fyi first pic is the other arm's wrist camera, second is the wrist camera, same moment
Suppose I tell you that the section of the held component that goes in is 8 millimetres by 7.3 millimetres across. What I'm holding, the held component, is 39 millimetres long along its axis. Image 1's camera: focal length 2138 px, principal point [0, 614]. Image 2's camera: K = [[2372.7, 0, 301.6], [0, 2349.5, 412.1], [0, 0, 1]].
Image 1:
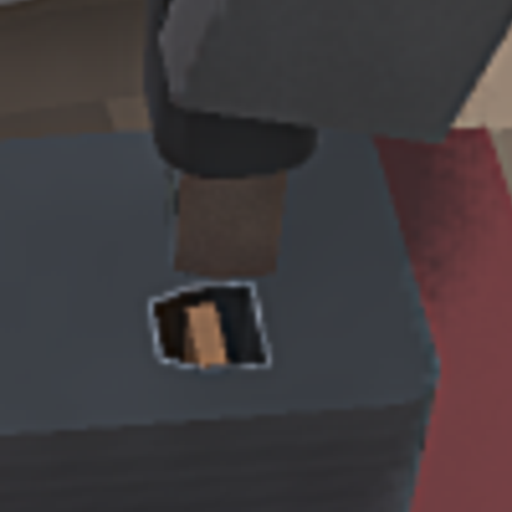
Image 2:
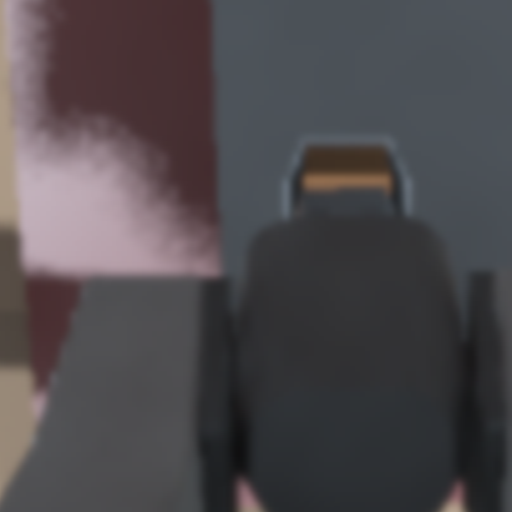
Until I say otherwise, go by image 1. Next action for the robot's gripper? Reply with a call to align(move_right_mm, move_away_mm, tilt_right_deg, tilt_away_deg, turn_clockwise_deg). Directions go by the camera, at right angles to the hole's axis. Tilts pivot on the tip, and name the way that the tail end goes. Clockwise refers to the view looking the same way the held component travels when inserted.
align(-0.2, 0.2, 0, 0, 0)
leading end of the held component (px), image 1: [217, 242]
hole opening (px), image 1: [207, 327]
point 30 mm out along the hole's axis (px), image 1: [235, 6]
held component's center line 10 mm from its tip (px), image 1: [227, 137]
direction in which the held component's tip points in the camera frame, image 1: [0.01, 0.60, 0.80]
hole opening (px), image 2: [346, 193]
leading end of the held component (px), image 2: [345, 234]
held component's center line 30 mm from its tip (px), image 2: [350, 398]
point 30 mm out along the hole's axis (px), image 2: [352, 340]
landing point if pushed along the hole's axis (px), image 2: [343, 195]
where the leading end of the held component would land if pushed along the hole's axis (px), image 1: [209, 329]
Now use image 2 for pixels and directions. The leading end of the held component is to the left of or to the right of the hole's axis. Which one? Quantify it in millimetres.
left, 0.2 mm
